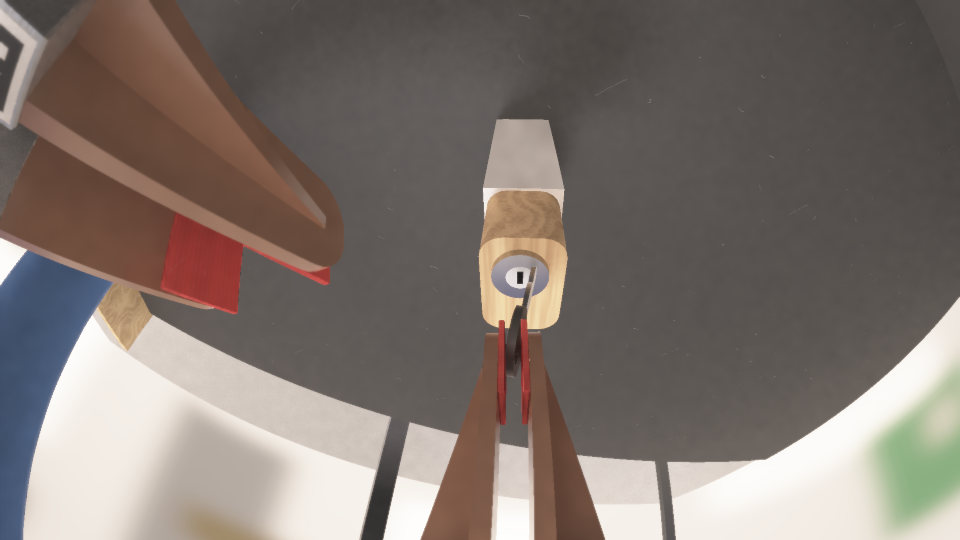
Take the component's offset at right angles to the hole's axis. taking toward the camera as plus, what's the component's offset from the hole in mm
+6.1 mm
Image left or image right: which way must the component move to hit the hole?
Image left
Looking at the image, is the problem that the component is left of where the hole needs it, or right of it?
It's right of it.
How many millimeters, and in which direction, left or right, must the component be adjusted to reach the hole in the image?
6.2 mm, left
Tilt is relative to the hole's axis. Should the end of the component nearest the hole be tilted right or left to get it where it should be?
left
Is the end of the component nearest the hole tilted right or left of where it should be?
right
